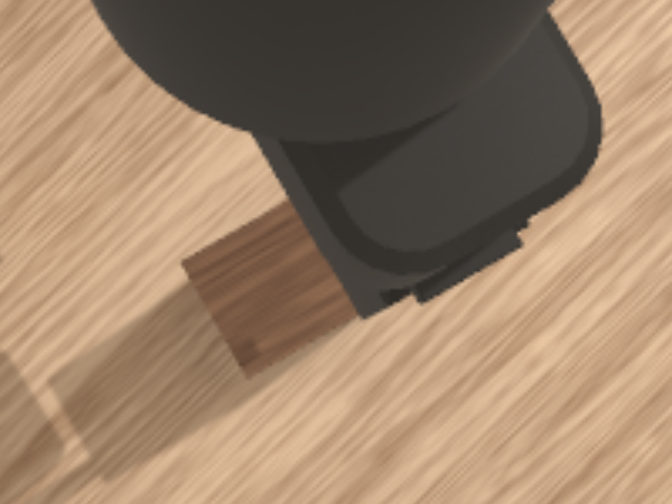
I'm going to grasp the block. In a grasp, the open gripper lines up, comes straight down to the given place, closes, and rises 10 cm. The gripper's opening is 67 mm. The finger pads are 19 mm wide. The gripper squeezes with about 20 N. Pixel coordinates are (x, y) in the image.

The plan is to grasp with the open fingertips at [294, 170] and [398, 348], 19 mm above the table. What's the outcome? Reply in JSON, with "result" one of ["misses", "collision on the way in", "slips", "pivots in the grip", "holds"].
{"result": "holds"}
